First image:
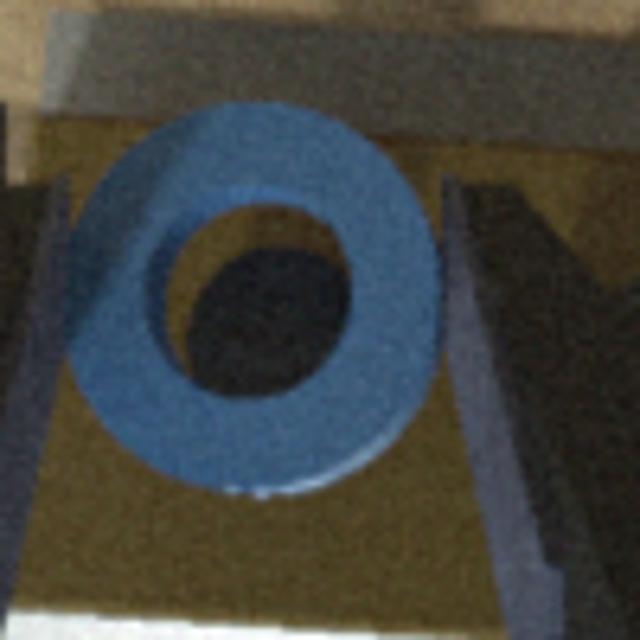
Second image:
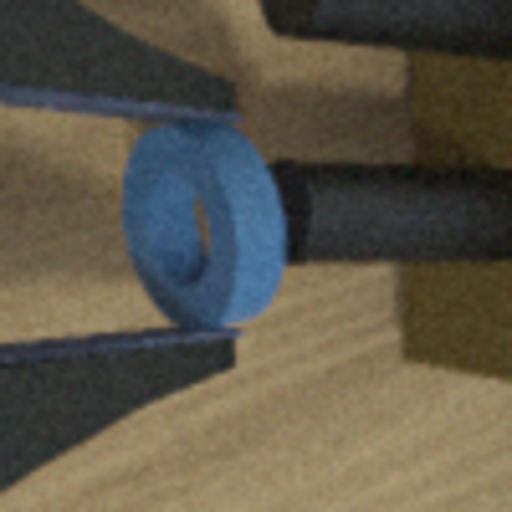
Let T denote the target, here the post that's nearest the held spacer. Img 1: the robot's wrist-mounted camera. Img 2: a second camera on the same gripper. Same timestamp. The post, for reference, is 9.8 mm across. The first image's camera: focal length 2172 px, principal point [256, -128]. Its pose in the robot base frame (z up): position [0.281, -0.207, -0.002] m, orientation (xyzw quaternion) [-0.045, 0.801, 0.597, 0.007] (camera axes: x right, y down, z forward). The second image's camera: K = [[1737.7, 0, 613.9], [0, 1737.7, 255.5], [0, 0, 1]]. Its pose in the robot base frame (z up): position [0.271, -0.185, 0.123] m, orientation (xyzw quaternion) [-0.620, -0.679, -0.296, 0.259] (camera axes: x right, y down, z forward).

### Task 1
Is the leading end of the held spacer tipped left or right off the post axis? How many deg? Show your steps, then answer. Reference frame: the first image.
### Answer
Leading end at [265, 303]
10 mm back along its center line: [229, 278]
If it were straight, that would be at [265, 282]
The difference has a component of 36.7 px left
At about 21.54 px/mm, that's 36.7 / 21.54 = 1.7 mm
Its rear end leans asin(1.7 / 10) = 10° that way, so its leading end points right
So: 10° right

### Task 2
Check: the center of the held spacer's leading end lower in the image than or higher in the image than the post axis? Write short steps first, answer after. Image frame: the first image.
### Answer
Leading end at [265, 303], post at [279, 338]
Gap along the axis ≈ 4.8 mm
Pushed straight on, it lands at [264, 312]
Its miss has a component of 26.9 px up in the image
Scale that way ≈ 19.26 px/mm
Offset = 26.9 / 19.26 = 1.4 mm
So: higher

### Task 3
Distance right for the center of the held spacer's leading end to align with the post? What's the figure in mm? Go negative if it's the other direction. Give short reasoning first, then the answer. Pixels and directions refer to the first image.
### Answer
Leading end at [265, 303], post at [279, 338]
Gap along the axis ≈ 4.8 mm
Pushed straight on, it lands at [264, 312]
Its miss has a component of 15.0 px left
Scale that way ≈ 18.92 px/mm
Offset = 15.0 / 18.92 = 0.8 mm
So: 0.8

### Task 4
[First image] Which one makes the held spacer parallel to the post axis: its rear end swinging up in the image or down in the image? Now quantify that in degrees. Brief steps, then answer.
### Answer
Leading end at [265, 303]
10 mm back along its center line: [229, 278]
If it were straight, that would be at [265, 282]
The difference has a component of 3.8 px up in the image
At about 21.79 px/mm, that's 3.8 / 21.79 = 0.2 mm
Its rear end leans asin(0.2 / 10) = 1° that way, so its leading end points down in the image
So: 1° down
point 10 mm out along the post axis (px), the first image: [281, 322]
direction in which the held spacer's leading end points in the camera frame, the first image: [0.17, 0.30, 0.94]
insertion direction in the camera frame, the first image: [0.00, 0.29, 0.96]
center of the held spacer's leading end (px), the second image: [226, 220]
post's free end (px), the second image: [280, 212]
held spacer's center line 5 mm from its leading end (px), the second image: [179, 229]
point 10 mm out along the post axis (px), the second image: [186, 211]
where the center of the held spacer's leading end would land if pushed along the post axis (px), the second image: [271, 220]

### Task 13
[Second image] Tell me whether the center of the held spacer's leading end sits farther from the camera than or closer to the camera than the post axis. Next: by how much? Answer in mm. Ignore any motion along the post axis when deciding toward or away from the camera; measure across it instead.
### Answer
1.4 mm farther
